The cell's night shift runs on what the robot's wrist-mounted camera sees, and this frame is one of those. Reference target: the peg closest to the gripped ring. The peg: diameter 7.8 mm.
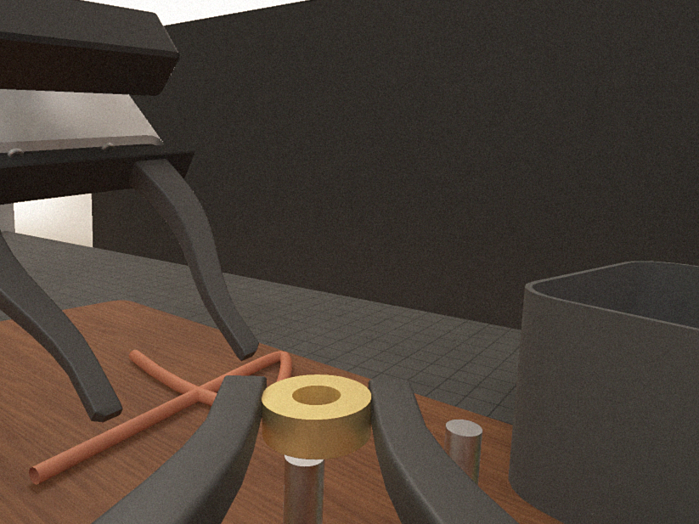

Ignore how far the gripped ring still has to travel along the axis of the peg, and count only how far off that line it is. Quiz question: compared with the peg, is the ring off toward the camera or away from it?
Toward it
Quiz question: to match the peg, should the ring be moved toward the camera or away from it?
Away from it
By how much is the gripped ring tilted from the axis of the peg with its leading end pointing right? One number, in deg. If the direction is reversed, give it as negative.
+2.2
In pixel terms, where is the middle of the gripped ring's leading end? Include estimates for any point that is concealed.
[316, 432]
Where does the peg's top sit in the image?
[304, 455]
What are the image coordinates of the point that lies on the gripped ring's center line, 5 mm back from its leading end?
[316, 405]
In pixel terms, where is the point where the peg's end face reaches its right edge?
[324, 455]
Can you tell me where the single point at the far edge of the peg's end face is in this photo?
[305, 445]
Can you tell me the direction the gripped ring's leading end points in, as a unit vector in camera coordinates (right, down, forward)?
[0.00, 0.99, 0.13]
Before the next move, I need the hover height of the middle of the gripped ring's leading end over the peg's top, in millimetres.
7.7
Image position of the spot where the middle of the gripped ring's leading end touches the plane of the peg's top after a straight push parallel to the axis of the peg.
[315, 471]
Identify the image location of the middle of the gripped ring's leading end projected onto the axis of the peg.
[305, 417]
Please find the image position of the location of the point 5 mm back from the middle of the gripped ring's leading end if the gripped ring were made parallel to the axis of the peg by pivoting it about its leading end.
[317, 405]
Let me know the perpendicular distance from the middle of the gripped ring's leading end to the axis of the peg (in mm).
6.0
